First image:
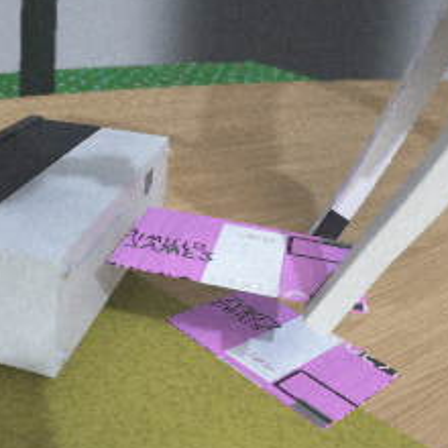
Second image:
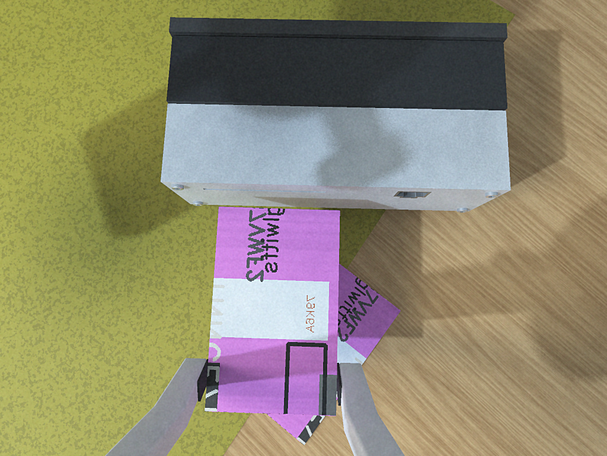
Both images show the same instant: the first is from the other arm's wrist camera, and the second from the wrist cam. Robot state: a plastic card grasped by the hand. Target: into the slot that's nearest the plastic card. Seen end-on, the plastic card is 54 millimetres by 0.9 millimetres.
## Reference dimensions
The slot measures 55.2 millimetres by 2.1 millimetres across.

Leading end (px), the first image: (129, 231)
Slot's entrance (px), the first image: (102, 237)
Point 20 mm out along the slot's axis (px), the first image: (156, 247)
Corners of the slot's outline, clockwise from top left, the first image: (124, 208), (123, 213), (75, 272), (75, 267)
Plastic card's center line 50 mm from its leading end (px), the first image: (265, 257)
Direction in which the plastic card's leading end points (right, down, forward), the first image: [-0.94, -0.18, 0.30]
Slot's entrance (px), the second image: (264, 190)
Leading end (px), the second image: (279, 208)
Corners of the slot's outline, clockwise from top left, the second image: (203, 188), (325, 191), (324, 192), (204, 189)
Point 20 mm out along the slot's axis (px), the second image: (262, 234)
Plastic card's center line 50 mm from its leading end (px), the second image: (274, 323)
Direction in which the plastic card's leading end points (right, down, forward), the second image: [0.03, -0.99, 0.16]
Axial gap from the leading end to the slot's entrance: 8.3 mm
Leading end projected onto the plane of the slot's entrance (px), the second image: (280, 190)
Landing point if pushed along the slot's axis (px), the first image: (108, 227)
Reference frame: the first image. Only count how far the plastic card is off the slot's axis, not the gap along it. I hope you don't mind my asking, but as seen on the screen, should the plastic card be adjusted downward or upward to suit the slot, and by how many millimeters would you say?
Downward, 3.8 mm
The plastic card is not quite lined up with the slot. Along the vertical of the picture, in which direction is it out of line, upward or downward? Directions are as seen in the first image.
Upward
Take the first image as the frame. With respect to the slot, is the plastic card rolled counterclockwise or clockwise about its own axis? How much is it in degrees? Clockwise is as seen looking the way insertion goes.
Clockwise, 1°
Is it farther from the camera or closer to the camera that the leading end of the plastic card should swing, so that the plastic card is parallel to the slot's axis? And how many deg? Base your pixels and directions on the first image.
0°
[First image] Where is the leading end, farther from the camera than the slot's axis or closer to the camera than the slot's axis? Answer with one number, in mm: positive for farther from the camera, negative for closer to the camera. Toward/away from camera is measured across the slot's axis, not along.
+6.1
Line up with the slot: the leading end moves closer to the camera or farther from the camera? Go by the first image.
Closer
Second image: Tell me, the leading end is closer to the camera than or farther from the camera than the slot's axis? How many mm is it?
Closer, 1.5 mm
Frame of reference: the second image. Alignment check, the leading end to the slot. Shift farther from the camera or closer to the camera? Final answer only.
Farther
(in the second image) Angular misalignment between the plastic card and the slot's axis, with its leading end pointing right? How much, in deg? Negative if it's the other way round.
0
